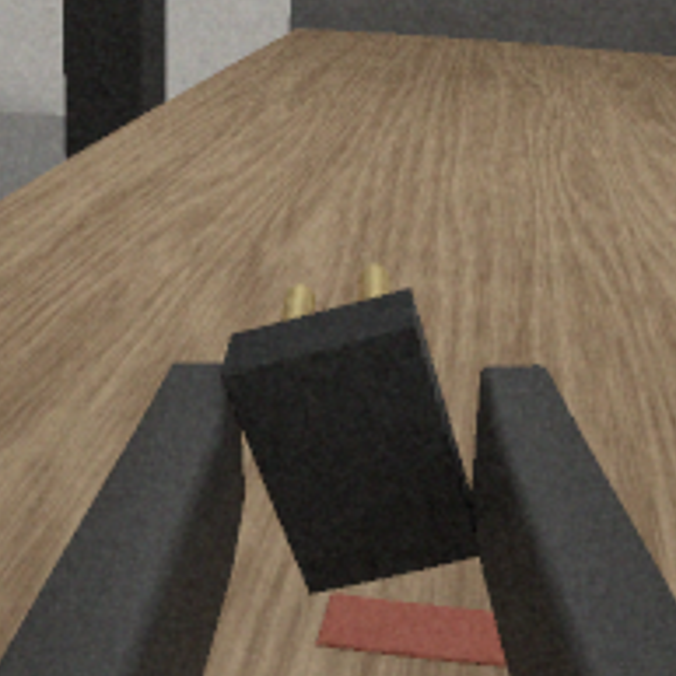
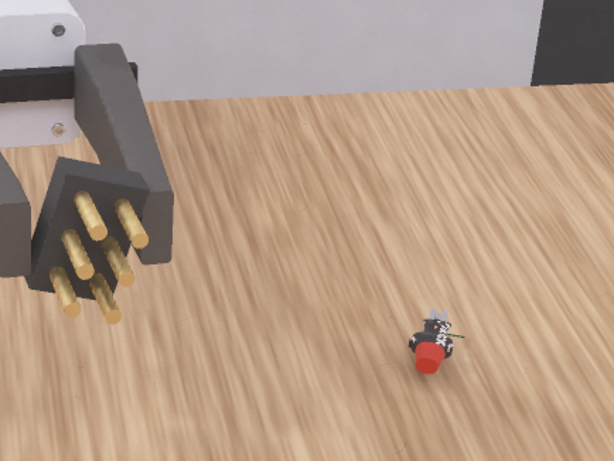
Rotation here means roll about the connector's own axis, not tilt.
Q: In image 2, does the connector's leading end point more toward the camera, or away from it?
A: Toward

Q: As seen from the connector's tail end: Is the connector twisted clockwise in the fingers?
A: No

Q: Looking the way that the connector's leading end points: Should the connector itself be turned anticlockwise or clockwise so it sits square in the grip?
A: Clockwise
